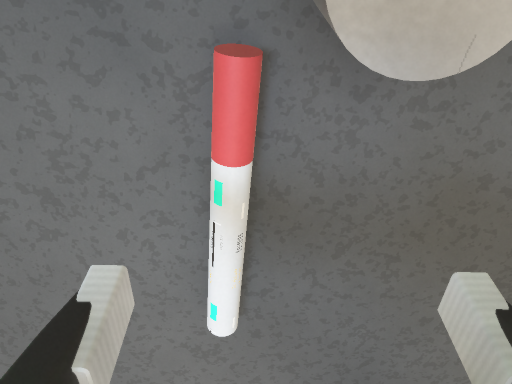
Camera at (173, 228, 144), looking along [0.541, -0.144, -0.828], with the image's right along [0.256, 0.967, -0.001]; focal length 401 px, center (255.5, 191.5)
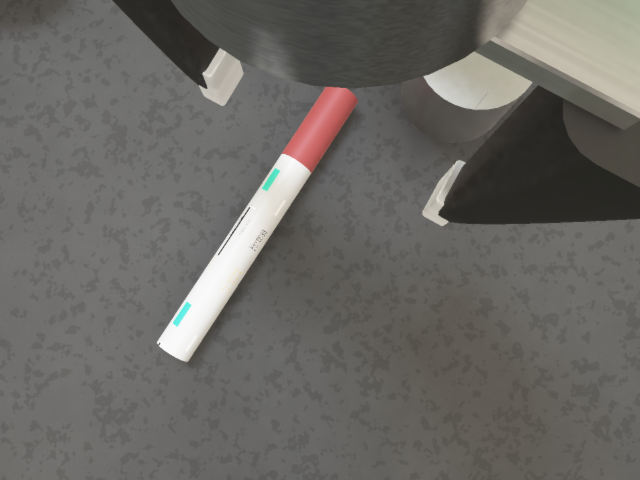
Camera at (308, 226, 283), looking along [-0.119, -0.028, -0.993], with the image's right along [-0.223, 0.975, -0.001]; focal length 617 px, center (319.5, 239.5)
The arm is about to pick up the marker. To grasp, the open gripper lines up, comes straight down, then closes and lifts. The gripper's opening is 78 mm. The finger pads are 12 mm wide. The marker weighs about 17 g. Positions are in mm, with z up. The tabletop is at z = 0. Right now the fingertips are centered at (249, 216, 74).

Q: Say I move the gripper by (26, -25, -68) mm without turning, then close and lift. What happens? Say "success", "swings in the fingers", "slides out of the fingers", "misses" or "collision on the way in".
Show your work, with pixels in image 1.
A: Open fingertips: (143, 218) and (324, 222)
Their height above the table: 6 mm
Way in: clear.
The fingers overlap it by 10 mm from their tips.
Width at the pads: 16 mm
Once gripped, the pads press on it head-on.
Weight: about 17 g
Center of mass: (228, 217), 3 mm horizontally from the middle of where it's gripped
The pads can hold that.
Answer: success
